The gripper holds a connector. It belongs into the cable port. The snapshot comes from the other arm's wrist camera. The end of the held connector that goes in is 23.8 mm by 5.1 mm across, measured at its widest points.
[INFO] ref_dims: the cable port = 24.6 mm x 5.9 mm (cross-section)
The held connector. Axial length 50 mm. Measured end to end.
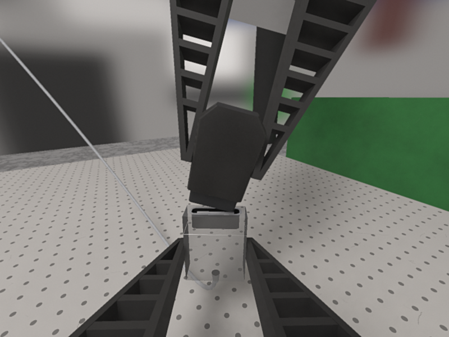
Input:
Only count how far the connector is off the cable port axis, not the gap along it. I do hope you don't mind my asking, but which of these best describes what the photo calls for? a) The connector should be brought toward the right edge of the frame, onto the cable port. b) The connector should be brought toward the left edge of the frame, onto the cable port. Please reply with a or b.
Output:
a
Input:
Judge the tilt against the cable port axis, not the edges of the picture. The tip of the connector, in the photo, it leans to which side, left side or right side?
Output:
left
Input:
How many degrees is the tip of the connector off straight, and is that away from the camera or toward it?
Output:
19°, away from the camera
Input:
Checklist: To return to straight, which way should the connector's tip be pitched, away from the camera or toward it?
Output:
The tip should be pitched 19° toward the camera.
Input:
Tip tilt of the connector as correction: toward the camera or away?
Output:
As correction, the tip should be tilted 19° toward the camera.
